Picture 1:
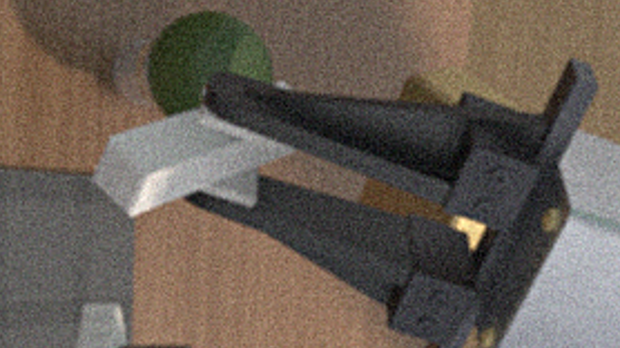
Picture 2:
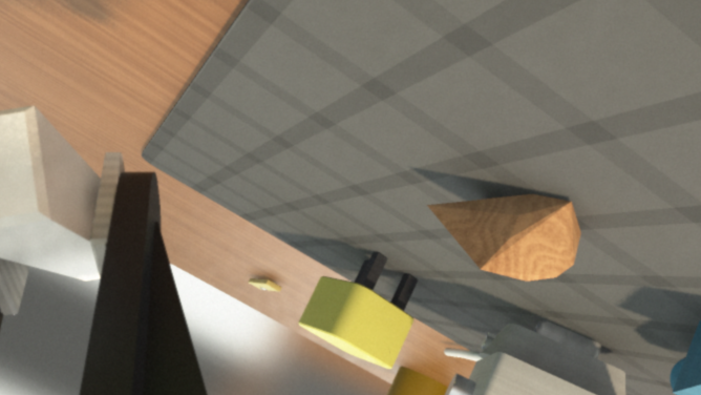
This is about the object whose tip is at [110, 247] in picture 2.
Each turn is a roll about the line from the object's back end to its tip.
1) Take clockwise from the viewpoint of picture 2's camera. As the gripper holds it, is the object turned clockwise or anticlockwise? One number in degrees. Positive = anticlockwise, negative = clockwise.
9
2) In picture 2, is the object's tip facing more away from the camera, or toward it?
Away
